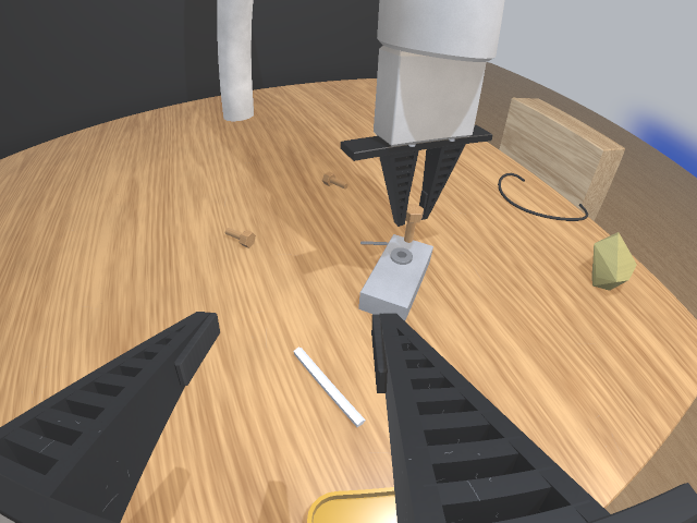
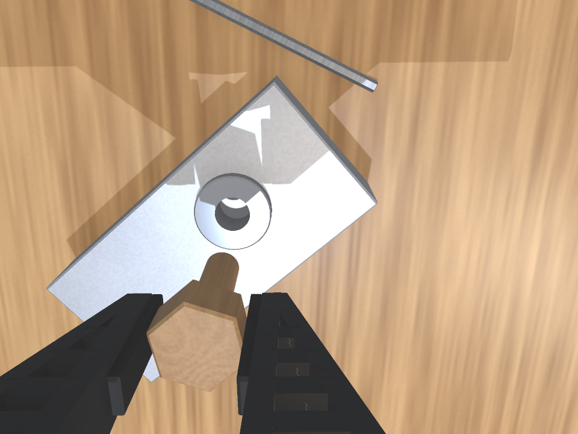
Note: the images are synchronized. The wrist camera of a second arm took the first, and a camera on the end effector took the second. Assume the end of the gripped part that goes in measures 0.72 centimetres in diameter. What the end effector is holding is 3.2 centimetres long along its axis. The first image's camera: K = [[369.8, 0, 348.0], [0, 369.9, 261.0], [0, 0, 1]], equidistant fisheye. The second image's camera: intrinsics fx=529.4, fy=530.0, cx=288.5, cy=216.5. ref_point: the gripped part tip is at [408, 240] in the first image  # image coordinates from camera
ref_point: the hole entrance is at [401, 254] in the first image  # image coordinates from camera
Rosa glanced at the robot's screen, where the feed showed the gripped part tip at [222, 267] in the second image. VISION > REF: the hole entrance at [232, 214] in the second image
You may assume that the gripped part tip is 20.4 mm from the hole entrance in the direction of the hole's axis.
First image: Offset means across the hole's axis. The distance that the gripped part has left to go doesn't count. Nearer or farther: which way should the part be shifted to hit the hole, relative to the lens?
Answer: Farther
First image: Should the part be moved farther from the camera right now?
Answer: Yes
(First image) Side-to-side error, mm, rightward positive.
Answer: 3.2 mm
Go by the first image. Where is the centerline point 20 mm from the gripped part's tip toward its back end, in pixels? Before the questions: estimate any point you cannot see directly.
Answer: [411, 220]
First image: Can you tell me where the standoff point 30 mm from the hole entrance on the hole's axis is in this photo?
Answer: [406, 227]
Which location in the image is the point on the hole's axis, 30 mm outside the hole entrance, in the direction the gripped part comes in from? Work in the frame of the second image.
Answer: [215, 263]
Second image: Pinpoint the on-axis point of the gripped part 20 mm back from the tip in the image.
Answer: [208, 313]
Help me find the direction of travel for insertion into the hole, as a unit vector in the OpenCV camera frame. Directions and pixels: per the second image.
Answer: [0.01, -0.32, 0.95]
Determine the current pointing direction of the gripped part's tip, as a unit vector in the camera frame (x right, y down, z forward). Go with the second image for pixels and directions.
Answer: [0.01, -0.32, 0.95]
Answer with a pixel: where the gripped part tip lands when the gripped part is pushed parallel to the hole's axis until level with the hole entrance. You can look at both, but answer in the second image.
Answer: [232, 234]
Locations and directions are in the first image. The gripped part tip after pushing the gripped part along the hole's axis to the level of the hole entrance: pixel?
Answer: [404, 258]
